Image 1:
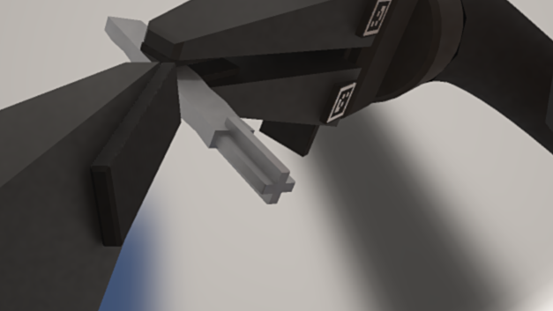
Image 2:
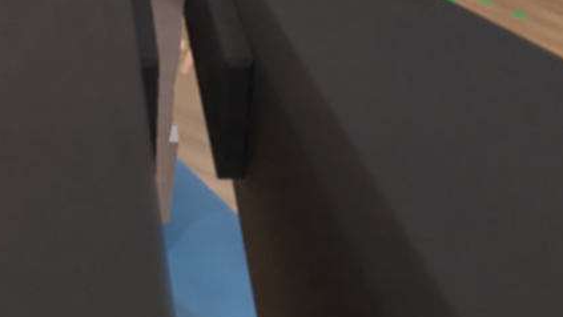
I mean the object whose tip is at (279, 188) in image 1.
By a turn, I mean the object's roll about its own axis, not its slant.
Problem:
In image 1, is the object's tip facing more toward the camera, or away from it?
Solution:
Toward

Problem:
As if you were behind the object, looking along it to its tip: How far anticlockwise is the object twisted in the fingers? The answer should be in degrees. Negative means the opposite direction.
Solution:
1
